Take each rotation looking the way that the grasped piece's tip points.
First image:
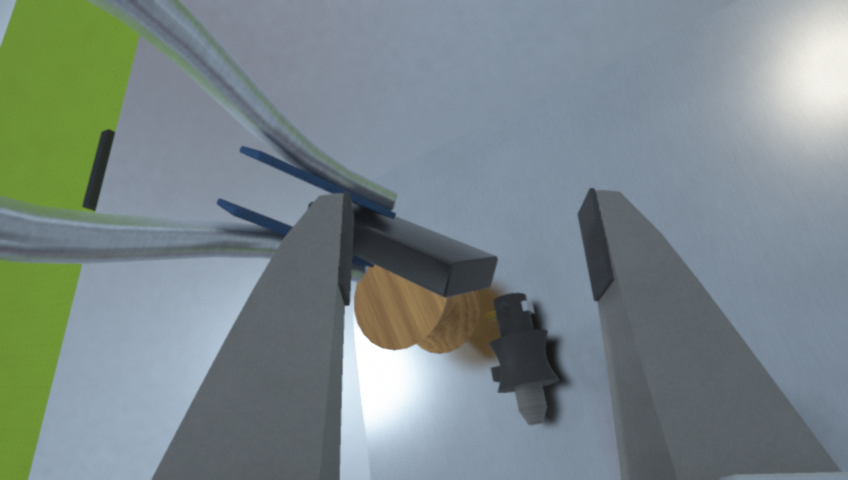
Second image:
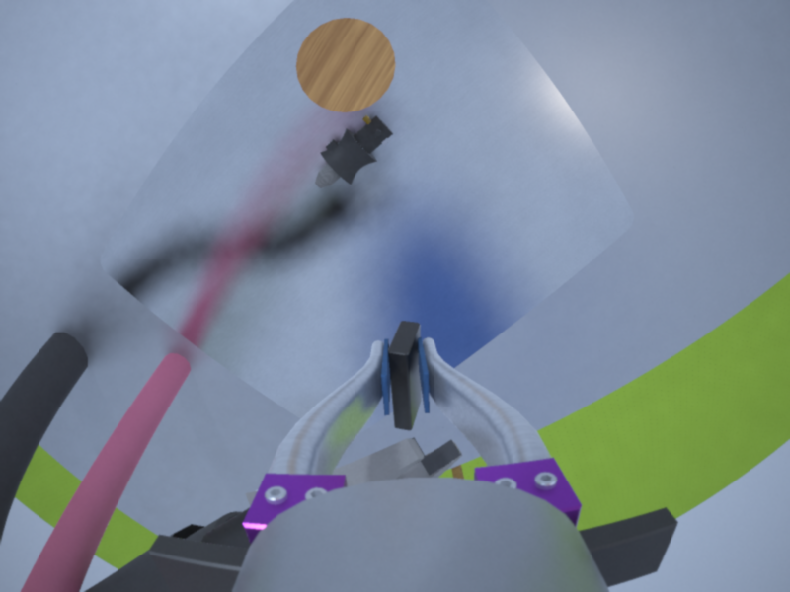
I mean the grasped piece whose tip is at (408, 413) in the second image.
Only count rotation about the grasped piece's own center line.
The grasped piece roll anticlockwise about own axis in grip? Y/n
No
